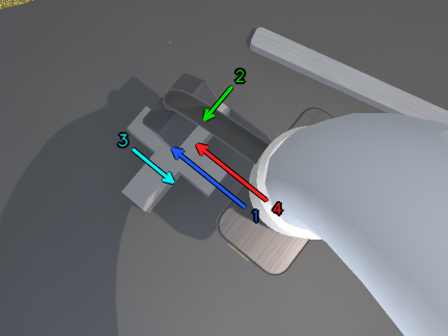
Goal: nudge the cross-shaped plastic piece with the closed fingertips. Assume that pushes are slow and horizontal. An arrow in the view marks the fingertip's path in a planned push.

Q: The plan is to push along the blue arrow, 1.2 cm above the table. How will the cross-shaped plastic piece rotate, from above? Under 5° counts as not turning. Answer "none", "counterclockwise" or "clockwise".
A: none
